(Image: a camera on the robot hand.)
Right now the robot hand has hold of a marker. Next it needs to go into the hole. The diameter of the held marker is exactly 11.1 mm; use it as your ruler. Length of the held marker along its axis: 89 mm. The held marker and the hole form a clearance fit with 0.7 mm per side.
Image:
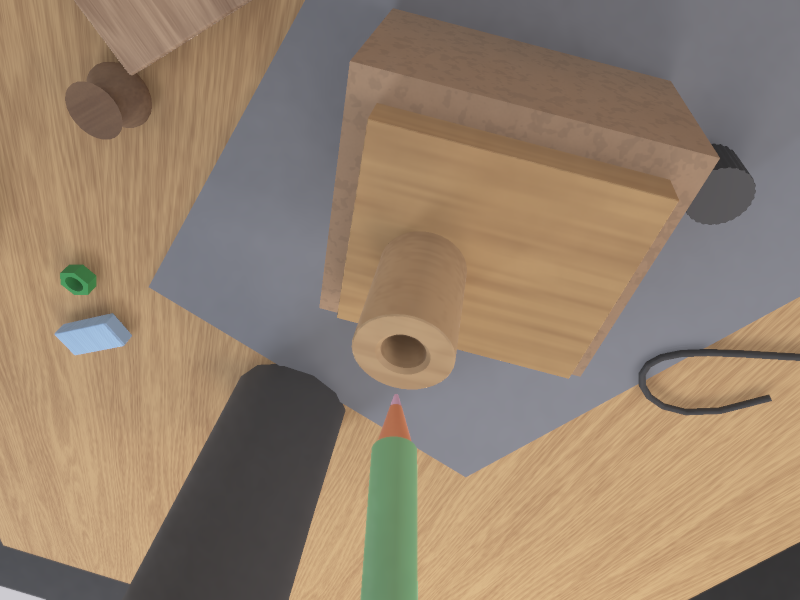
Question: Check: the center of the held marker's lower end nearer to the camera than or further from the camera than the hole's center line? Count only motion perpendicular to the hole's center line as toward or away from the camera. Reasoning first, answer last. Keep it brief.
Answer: Leading end at (396,395), hole at (402,355)
Gap along the axis ≈ 6.8 mm
Pushed straight in, it lands at (400,376)
Its miss has a component of 21.4 px further from the camera
Scale that way ≈ 2.5 px/mm
Offset = 21.4 / 2.5 = 8.6 mm
So: Further
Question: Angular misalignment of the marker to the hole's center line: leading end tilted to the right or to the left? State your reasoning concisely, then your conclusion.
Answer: Leading end at (396,395)
50 mm back along its center line: (389,588)
If it were straight, that would be at (351,587)
The difference has a component of 36.8 px to the right
At about 5.07 px/mm, that's 36.8 / 5.07 = 7.3 mm
Its tail end leans asin(7.3 / 50) = 8° that way, so its leading end points to the left
So: Left
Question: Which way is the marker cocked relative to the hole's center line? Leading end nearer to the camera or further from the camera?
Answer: Further
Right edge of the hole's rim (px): (425,360)
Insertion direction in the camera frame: [0.17, -0.64, 0.75]
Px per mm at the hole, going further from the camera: 2.6
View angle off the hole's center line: 46 degrees
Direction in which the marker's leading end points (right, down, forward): [0.02, -0.63, 0.78]
